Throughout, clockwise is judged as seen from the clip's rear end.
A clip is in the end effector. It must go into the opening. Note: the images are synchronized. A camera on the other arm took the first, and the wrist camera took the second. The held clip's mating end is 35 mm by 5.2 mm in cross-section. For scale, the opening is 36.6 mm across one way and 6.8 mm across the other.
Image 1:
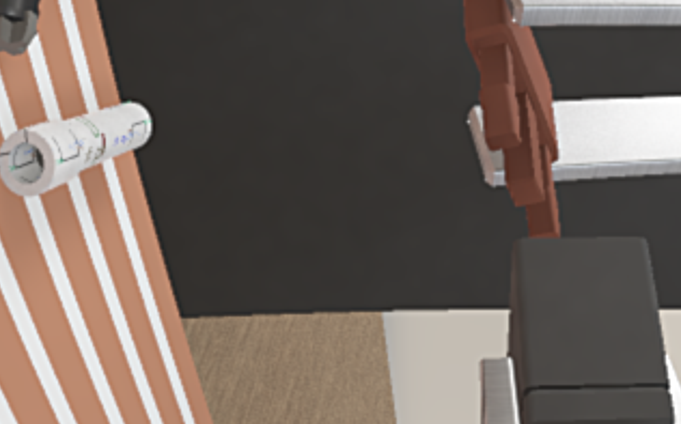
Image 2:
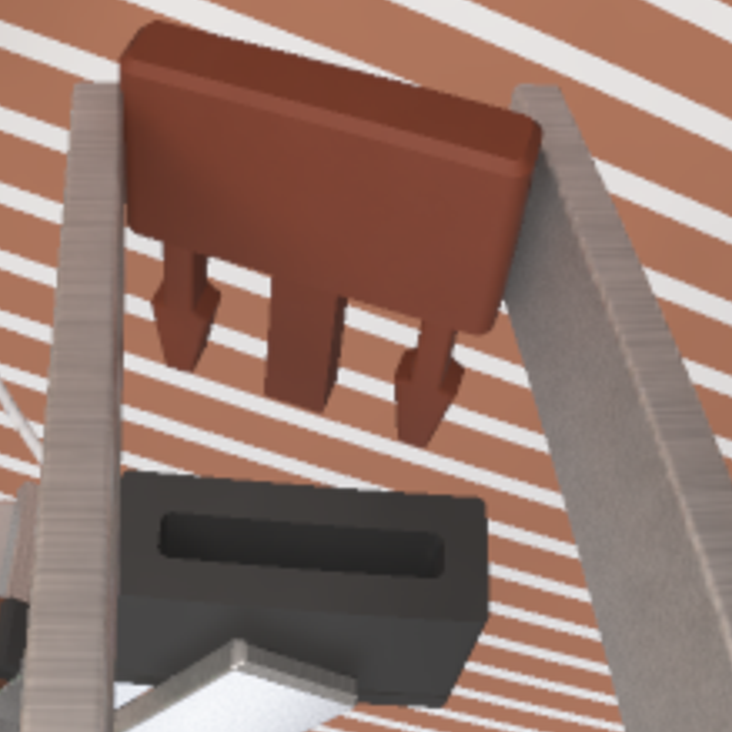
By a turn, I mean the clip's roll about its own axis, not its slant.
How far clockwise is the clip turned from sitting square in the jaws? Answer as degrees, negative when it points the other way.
+23.5

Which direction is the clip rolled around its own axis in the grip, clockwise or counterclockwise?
clockwise
